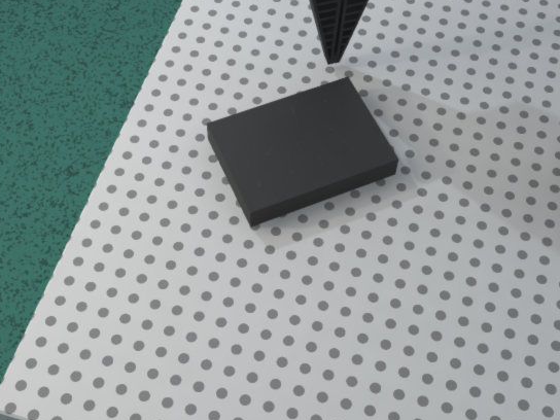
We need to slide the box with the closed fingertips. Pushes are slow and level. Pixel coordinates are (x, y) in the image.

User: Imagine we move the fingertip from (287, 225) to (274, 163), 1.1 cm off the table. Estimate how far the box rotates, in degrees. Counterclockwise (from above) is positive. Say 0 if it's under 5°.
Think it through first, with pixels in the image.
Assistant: In the image, it goes mostly up.
The center of mass is at (301, 148).
The push's line passes left of the center of mass.
Pushing up, left of the center of mass, turns it clockwise.
Answer: -21
